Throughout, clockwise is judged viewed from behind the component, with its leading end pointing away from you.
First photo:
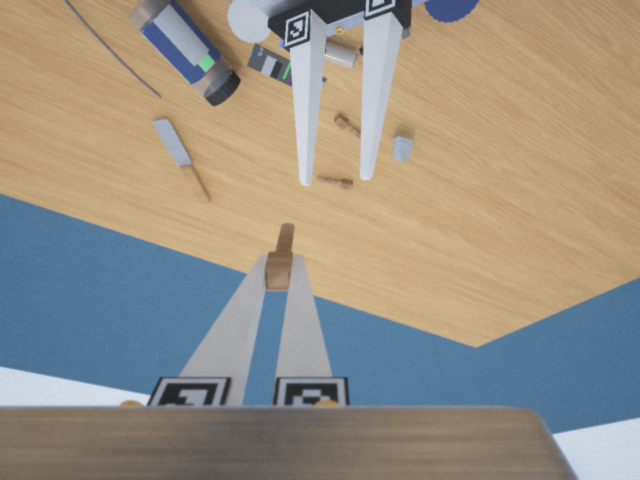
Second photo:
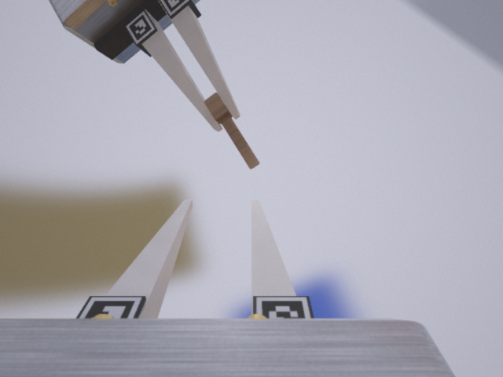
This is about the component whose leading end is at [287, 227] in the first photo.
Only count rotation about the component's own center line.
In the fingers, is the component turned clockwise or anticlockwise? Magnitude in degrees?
0.0°
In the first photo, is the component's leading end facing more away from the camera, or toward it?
away
